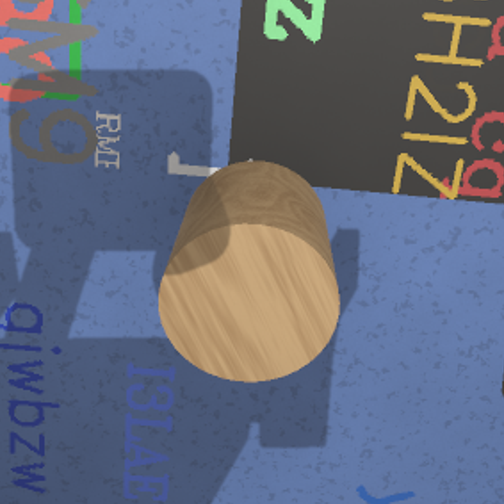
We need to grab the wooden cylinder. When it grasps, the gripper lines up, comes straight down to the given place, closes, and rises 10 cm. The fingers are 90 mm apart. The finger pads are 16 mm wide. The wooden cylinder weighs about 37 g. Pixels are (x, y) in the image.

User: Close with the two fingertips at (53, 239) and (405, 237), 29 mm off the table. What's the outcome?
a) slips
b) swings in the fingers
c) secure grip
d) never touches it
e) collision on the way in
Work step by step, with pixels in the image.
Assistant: Way in: clear.
The fingers overlap it by 13 mm from their tips.
Width at the pads: 42 mm
Once gripped, the pads press on it about 10° from head-on.
Weight: about 37 g
Center of mass: (252, 261), 11 mm horizontally from the middle of where it's gripped
The pads can hold that.
Answer: c
